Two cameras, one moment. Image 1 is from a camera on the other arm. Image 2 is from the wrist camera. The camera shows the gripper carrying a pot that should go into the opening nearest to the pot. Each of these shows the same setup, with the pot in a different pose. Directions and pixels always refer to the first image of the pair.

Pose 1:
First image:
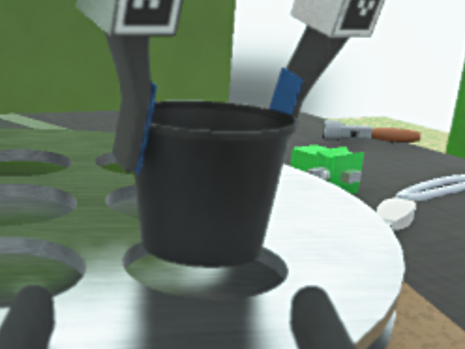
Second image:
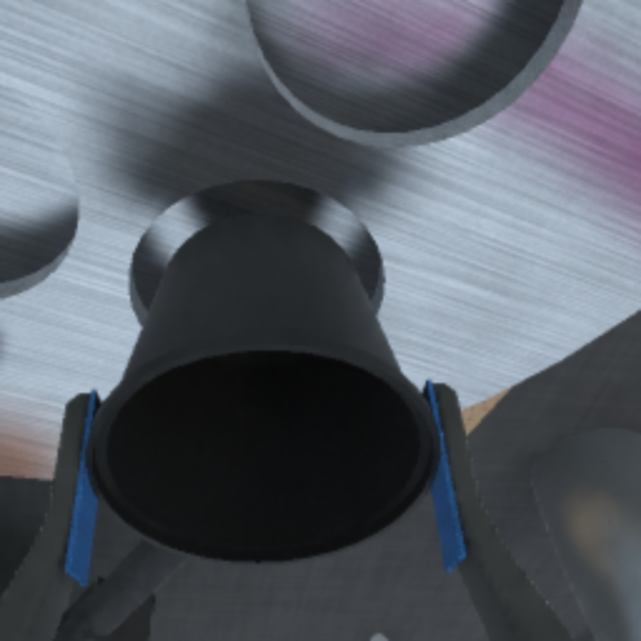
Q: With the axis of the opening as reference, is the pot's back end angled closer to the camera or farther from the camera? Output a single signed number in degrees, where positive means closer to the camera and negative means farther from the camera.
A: 0
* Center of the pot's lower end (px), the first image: (201, 243)

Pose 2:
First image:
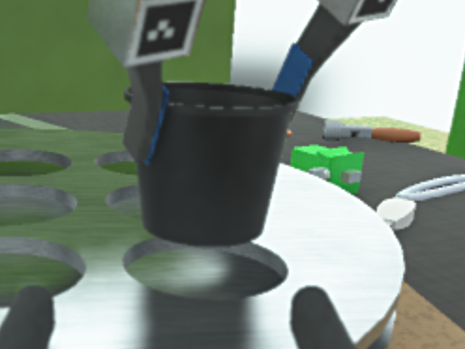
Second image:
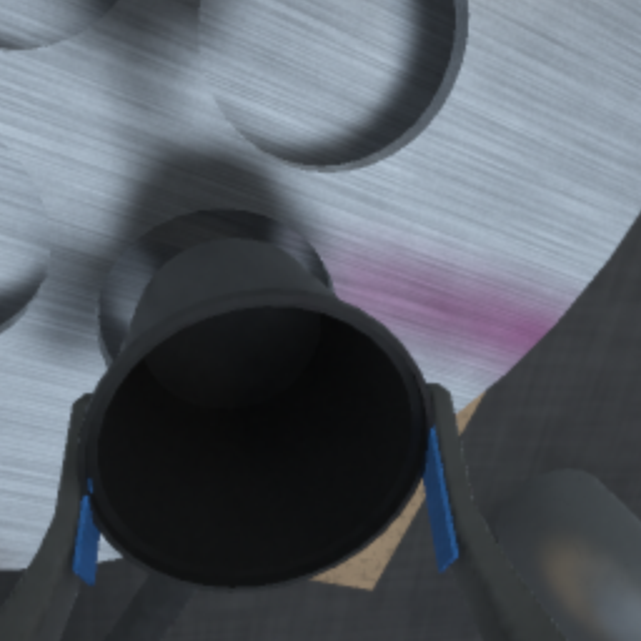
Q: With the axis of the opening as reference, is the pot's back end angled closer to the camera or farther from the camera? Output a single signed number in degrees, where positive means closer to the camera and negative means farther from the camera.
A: 0
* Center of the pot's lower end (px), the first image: (202, 224)

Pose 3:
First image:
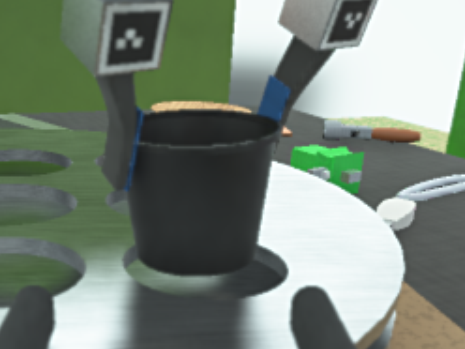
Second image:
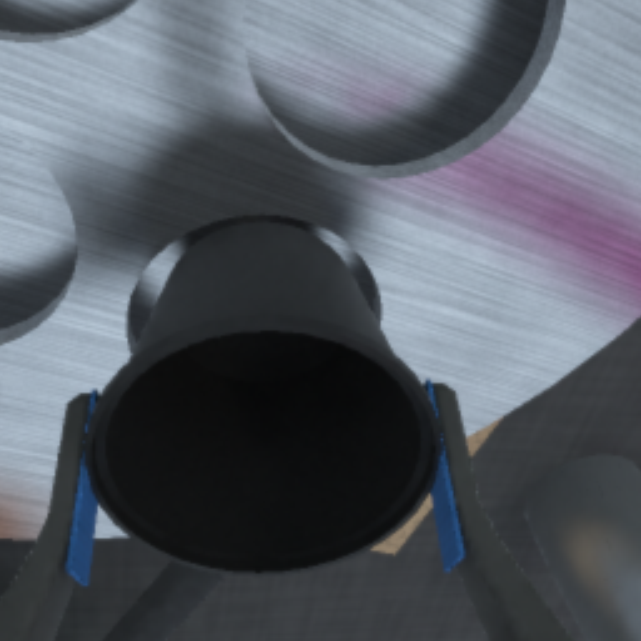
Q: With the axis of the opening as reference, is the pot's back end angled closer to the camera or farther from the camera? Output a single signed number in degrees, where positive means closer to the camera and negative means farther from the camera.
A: 2
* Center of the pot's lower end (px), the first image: (196, 250)

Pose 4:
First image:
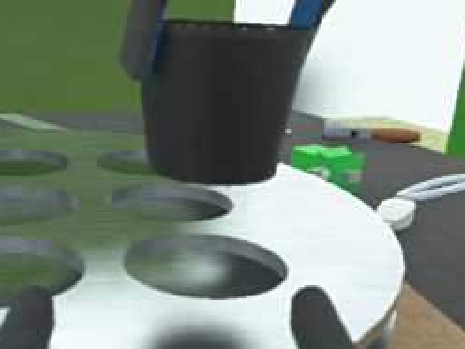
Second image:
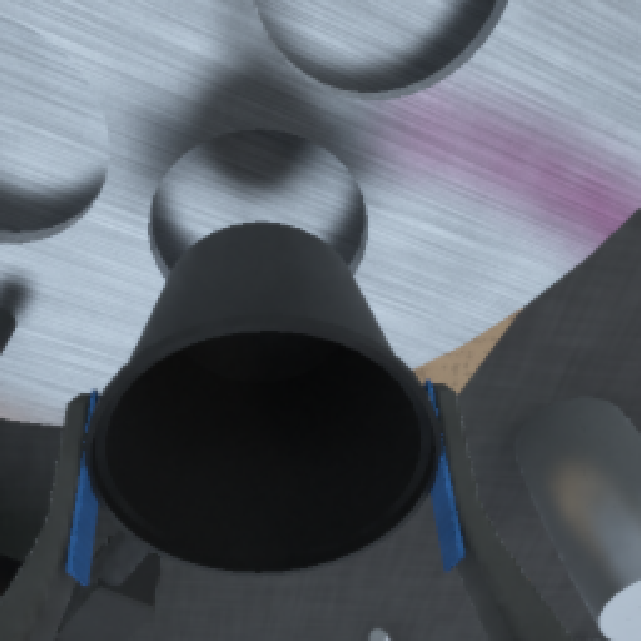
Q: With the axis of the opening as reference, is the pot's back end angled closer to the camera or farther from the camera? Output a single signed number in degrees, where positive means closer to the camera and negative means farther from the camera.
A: 0
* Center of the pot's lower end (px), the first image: (211, 167)
